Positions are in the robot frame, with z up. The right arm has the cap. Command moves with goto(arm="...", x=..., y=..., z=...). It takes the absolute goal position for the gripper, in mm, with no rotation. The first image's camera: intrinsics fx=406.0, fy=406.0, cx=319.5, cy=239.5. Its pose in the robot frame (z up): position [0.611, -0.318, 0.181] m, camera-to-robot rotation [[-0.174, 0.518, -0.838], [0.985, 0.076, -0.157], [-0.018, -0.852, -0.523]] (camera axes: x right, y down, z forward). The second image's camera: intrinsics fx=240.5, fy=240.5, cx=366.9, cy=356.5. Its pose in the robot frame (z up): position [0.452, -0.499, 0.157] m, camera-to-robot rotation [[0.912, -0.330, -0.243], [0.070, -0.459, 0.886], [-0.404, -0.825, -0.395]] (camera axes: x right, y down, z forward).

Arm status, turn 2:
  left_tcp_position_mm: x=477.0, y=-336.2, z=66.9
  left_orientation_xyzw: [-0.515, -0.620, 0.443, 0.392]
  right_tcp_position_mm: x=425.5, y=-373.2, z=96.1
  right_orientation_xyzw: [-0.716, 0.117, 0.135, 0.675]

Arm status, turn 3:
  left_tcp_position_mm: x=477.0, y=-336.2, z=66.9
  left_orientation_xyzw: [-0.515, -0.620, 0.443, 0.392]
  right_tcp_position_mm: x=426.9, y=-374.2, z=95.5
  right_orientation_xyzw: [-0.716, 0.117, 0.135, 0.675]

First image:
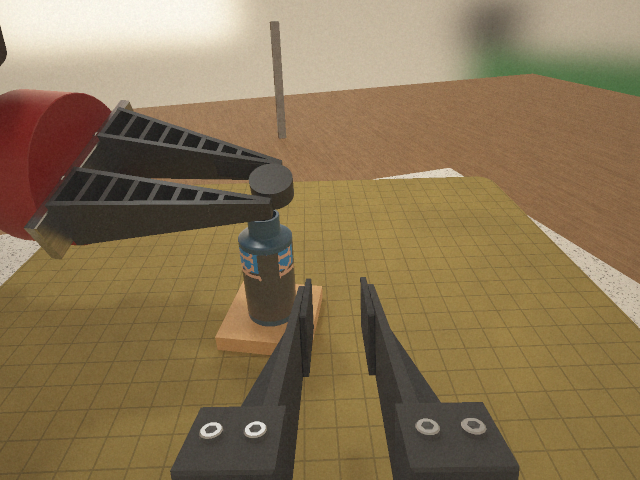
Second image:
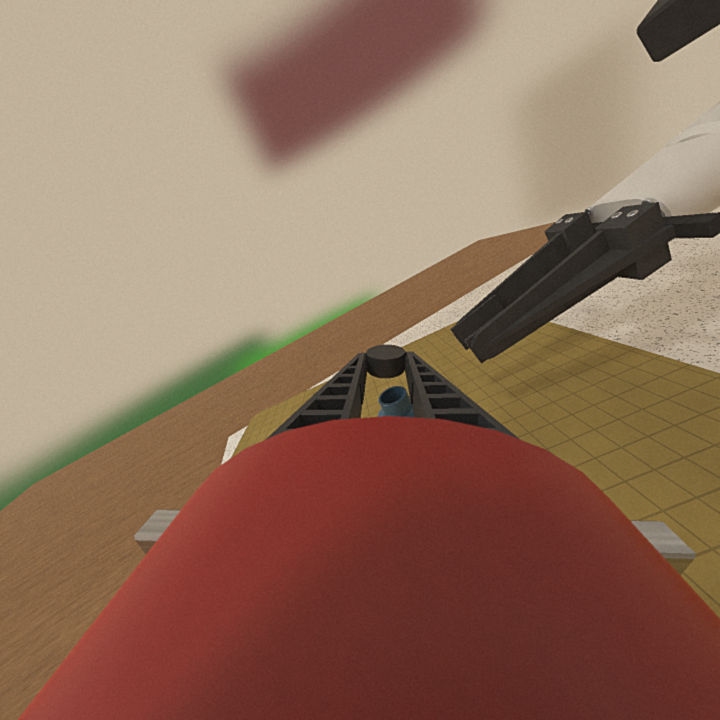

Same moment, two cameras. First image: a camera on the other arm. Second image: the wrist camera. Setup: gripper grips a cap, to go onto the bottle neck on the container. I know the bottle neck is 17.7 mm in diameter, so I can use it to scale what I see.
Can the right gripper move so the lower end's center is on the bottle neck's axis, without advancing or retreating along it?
goto(arm="right", x=425.4, y=-381.5, z=95.5)
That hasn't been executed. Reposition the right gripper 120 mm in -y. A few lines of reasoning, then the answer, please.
Now at x=426.9, y=-374.2, z=95.5
Move by x=0.0, y=-120.0, z=0.0
x: 426.9 + 0.0 = 426.9
y: -374.2 - 120.0 = -494.2
z: 95.5 + 0.0 = 95.5
=> goto(arm="right", x=426.9, y=-494.2, z=95.5)
